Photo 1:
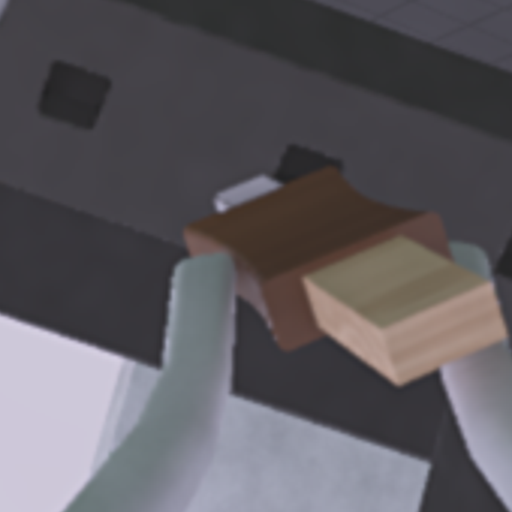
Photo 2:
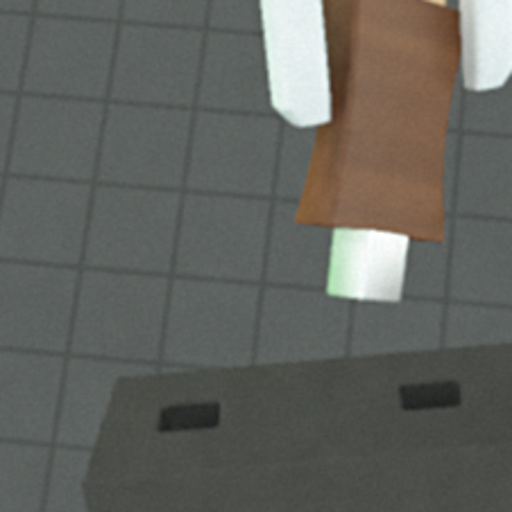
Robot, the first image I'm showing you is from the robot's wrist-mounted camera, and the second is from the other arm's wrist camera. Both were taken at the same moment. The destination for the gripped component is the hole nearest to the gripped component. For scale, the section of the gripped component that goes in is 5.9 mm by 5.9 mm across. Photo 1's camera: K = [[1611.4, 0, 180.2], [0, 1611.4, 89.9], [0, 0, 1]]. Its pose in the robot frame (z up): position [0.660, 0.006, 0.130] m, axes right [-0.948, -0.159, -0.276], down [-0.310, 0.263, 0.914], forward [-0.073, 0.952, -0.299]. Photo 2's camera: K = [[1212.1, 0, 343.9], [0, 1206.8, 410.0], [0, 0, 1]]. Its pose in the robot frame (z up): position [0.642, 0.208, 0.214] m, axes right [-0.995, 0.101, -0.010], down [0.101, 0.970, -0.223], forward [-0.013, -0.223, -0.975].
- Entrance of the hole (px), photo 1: [306, 178]
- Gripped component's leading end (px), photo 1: [247, 211]
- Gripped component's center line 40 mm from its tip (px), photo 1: [399, 305]
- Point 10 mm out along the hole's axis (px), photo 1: [307, 220]
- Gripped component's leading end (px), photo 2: [363, 298]
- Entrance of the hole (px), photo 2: [430, 393]
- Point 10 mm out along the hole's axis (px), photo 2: [425, 312]
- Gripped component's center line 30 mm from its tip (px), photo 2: [396, 15]
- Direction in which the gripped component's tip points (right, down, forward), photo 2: [-0.11, 0.99, 0.10]
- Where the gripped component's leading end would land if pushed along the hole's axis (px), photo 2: [371, 399]
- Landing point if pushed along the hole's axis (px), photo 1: [249, 160]

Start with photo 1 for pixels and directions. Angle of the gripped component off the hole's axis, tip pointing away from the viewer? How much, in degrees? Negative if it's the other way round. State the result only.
16

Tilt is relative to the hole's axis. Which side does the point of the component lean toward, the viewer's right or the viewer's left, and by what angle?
The viewer's left, 19°

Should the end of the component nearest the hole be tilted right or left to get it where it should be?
right

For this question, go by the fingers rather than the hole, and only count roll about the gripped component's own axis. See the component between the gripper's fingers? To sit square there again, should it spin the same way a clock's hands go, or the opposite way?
It should spin the same way as a clock's hands, by 15°.

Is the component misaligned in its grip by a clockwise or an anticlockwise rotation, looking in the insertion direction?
Anticlockwise

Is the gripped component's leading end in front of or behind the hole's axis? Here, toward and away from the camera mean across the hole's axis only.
In front

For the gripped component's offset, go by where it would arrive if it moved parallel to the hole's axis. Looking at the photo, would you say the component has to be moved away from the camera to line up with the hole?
Yes

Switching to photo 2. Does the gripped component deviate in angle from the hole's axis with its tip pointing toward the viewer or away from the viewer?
Toward

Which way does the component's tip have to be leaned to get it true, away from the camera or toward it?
Away
